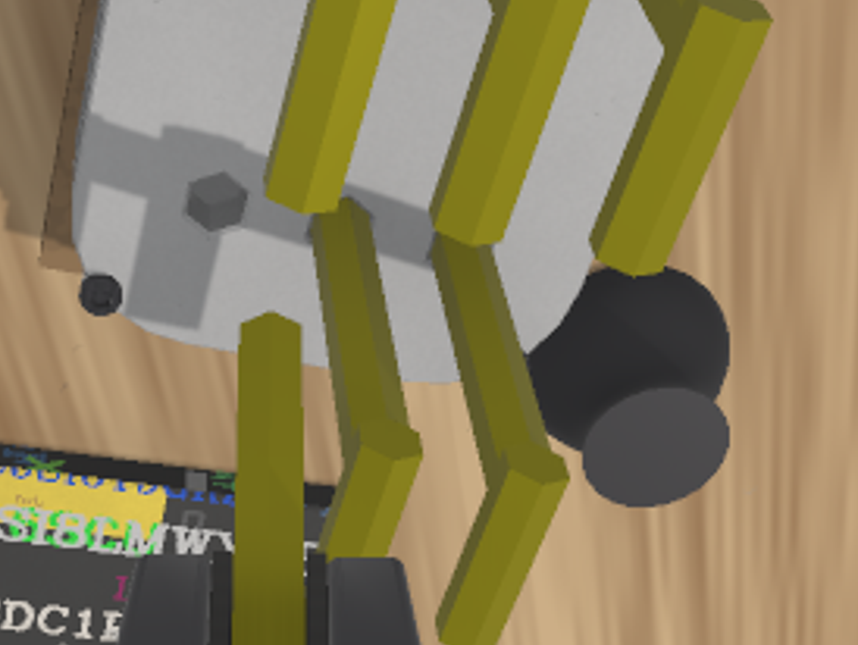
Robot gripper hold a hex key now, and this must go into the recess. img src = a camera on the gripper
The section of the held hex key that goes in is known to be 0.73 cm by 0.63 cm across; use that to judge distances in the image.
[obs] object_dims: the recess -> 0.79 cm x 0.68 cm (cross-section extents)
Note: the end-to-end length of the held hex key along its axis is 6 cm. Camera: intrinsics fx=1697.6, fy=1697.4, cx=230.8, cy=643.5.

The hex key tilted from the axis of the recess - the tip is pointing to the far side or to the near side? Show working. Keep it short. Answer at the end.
Tip at (270, 334)
30 mm back along its center line: (268, 565)
If it were straight, that would be at (288, 518)
The difference has a component of 49.4 px to the far side
At about 8.66 px/mm, that's 49.4 / 8.66 = 5.7 mm
Its tail end leans asin(5.7 / 30) = 11° that way, so its tip points to the near side
Final answer: near side
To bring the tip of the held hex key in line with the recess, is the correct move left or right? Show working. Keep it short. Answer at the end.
Tip at (270, 334), recess at (216, 205)
Gap along the axis ≈ 36.0 mm
Pushed straight in, it lands at (254, 167)
Its miss has a component of 40.2 px right
Scale that way ≈ 8.49 px/mm
Offset = 40.2 / 8.49 = 4.7 mm
Final answer: left
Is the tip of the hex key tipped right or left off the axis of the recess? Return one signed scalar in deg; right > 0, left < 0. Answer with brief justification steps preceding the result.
Tip at (270, 334)
30 mm back along its center line: (268, 565)
If it were straight, that would be at (288, 518)
The difference has a component of 22.8 px left
At about 11.18 px/mm, that's 22.8 / 11.18 = 2.0 mm
Its tail end leans asin(2.0 / 30) = 4° that way, so its tip points right
Final answer: 4
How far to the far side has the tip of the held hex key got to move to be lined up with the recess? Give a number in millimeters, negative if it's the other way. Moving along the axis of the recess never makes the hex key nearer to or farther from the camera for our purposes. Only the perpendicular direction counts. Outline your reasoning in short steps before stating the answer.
Tip at (270, 334), recess at (216, 205)
Gap along the axis ≈ 36.0 mm
Pushed straight in, it lands at (254, 167)
Its miss has a component of 34.4 px to the near side
Scale that way ≈ 7.79 px/mm
Offset = 34.4 / 7.79 = 4.4 mm
Final answer: 4.4
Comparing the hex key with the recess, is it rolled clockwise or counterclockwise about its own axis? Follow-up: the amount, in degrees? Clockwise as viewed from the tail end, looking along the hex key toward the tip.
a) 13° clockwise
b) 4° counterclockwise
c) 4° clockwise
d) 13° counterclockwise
d
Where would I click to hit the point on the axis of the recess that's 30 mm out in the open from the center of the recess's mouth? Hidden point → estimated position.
(225, 343)
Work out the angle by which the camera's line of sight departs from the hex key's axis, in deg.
43°
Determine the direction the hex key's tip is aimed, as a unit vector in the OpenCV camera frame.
[0.02, -0.81, 0.59]
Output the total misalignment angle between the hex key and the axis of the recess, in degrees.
12°
